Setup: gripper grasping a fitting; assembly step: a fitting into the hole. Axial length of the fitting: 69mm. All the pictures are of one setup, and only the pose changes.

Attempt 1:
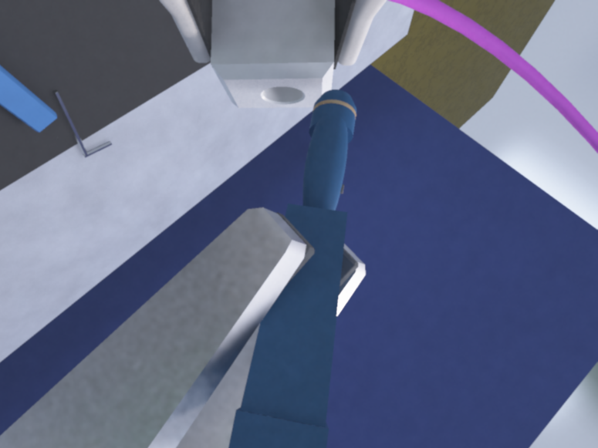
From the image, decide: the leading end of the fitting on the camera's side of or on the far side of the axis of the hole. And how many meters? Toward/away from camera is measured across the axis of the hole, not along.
Camera's side, 0.006 m
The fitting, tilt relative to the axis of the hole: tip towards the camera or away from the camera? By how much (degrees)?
Away, 16°
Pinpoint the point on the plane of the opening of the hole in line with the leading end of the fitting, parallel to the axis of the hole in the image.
(336, 84)
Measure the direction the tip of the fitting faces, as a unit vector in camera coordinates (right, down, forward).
[0.18, -0.93, 0.31]

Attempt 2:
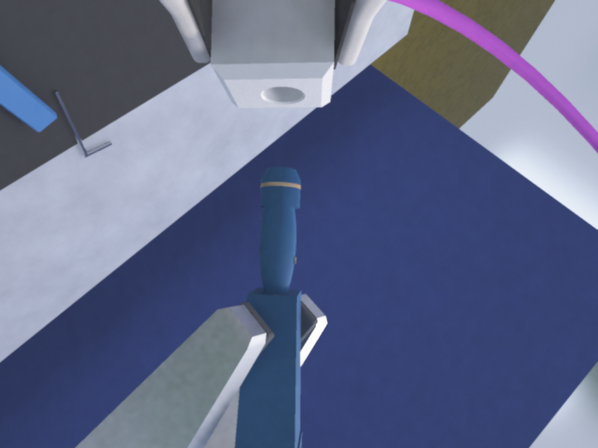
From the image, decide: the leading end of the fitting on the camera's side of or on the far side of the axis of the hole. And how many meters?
0.000 m
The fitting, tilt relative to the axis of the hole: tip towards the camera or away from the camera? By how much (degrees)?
Towards, 1°
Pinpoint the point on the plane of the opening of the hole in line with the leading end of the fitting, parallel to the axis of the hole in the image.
(282, 95)
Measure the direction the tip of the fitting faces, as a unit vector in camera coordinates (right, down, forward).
[0.04, -1.00, 0.03]

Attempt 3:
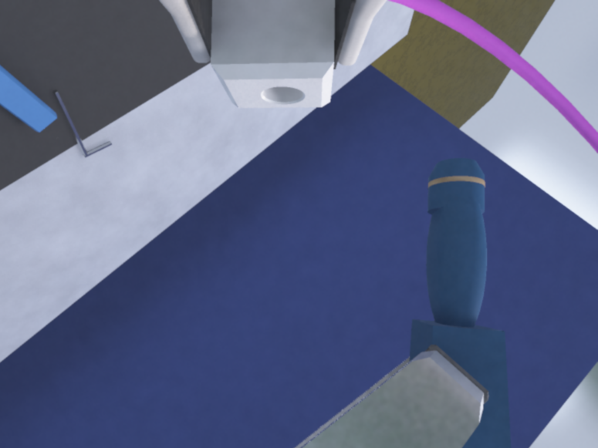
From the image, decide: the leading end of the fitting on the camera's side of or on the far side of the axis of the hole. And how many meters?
Camera's side, 0.013 m
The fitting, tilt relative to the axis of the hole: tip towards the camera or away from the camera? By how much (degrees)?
Away, 6°
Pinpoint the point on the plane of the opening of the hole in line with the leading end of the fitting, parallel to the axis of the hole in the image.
(455, 54)
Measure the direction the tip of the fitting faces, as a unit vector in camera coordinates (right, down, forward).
[0.07, -0.99, 0.14]

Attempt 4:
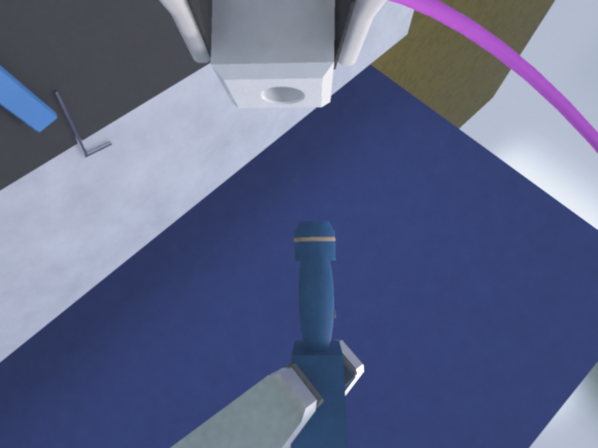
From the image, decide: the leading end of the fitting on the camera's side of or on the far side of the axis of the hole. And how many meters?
Camera's side, 0.001 m
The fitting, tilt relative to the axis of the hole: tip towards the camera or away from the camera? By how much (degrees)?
Towards, 1°
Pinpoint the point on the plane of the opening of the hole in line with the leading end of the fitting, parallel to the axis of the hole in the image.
(315, 93)
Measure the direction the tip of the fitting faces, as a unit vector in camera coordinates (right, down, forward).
[-0.02, -1.00, 0.03]

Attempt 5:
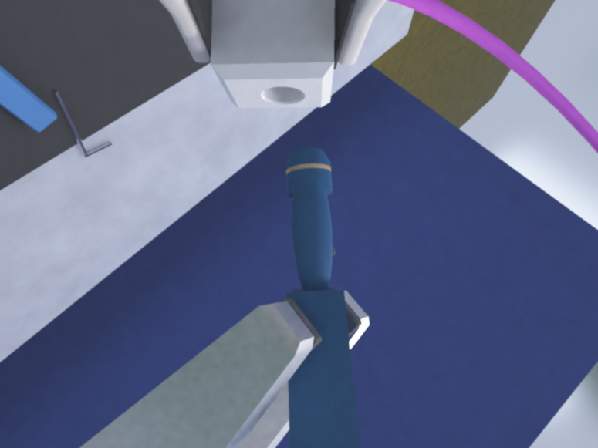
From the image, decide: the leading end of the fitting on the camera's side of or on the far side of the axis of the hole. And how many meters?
Camera's side, 0.009 m
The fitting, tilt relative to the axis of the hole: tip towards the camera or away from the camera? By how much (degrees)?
Away, 3°
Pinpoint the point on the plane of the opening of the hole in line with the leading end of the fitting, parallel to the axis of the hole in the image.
(308, 78)
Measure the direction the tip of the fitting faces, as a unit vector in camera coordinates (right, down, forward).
[-0.06, -0.99, 0.09]
